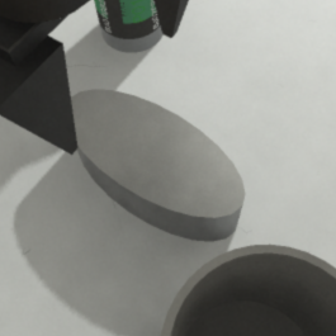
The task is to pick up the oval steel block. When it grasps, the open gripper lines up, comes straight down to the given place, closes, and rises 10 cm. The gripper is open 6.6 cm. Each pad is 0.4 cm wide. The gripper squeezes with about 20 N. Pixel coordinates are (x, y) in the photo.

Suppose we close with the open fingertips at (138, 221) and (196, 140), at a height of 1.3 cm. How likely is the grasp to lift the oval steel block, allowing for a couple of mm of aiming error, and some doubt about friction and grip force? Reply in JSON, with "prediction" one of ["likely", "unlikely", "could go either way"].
{"prediction": "could go either way"}
